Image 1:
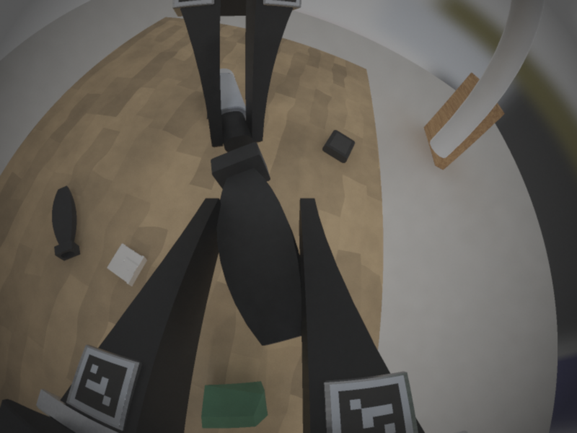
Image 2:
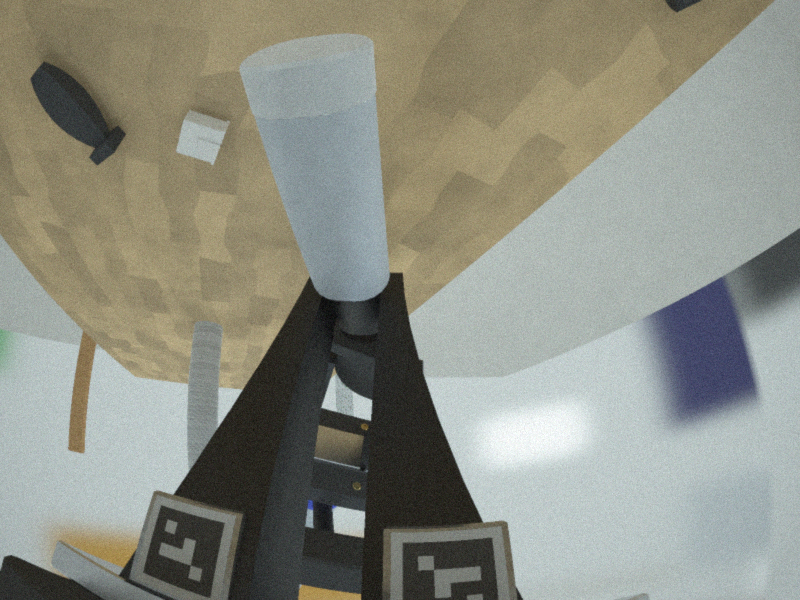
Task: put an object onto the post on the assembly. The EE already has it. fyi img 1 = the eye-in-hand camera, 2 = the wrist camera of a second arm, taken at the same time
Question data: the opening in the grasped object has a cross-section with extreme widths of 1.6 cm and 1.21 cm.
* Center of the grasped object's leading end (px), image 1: [239, 163]
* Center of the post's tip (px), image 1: [238, 144]
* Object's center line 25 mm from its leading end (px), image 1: [248, 204]
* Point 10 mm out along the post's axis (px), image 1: [242, 157]
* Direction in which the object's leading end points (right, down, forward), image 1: [-0.27, -0.82, 0.50]
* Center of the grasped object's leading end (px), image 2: [361, 326]
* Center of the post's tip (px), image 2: [361, 319]
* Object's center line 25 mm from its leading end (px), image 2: [365, 355]
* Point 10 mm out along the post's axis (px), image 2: [365, 333]
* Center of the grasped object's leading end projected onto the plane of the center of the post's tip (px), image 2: [357, 310]
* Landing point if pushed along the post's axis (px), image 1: [235, 149]
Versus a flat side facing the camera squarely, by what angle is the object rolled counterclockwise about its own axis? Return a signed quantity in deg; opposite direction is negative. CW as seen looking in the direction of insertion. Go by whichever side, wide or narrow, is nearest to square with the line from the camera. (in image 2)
+31
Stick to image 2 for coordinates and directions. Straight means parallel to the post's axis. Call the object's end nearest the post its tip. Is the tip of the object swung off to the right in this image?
Yes.
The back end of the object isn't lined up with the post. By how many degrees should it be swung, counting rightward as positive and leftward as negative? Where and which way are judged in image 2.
+3°
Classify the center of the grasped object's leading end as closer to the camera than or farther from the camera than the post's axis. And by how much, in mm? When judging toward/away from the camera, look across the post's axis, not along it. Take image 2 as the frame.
3.4 mm farther
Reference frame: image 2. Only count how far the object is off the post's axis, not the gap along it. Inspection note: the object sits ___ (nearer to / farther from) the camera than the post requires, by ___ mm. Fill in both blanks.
Farther from, 3.4 mm
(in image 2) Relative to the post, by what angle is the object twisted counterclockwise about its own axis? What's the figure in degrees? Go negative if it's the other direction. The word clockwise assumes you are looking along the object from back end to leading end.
+17
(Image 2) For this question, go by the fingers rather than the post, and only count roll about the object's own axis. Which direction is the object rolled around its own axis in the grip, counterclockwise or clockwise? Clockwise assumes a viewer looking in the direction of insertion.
Counterclockwise
